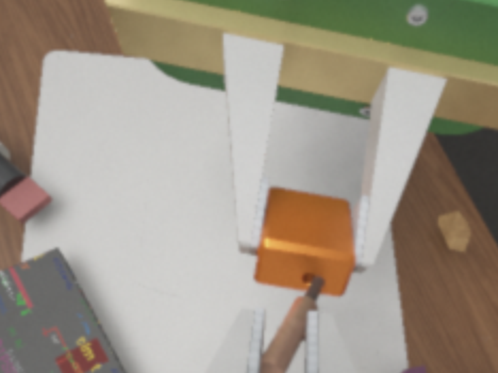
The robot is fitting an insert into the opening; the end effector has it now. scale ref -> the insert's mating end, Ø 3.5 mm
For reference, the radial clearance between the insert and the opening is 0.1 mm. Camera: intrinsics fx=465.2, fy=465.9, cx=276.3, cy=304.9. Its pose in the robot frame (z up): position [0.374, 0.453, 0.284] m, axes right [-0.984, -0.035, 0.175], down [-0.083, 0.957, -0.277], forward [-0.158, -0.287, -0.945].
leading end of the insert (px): [319, 281]
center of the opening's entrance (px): [308, 278]
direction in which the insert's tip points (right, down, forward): [0.38, -0.61, 0.70]
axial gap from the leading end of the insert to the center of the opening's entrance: 1 mm
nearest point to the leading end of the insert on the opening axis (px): [308, 280]
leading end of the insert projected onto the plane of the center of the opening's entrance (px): [319, 279]
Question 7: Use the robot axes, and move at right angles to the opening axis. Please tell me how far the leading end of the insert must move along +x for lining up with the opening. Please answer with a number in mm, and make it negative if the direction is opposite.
3
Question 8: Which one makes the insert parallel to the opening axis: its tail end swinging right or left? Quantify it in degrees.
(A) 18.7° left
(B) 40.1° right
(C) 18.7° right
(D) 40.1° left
C
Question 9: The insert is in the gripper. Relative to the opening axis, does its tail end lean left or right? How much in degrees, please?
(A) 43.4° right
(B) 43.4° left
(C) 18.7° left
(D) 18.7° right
C
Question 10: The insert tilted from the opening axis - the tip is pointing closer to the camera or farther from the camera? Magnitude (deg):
farther, 1.9°
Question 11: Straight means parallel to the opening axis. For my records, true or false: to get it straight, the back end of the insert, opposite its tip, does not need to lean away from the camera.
False
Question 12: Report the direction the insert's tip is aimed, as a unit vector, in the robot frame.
[-0.43, -0.80, -0.43]
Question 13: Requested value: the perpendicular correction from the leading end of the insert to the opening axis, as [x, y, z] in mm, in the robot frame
[2.7, -0.1, -0.5]
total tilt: 18.8°
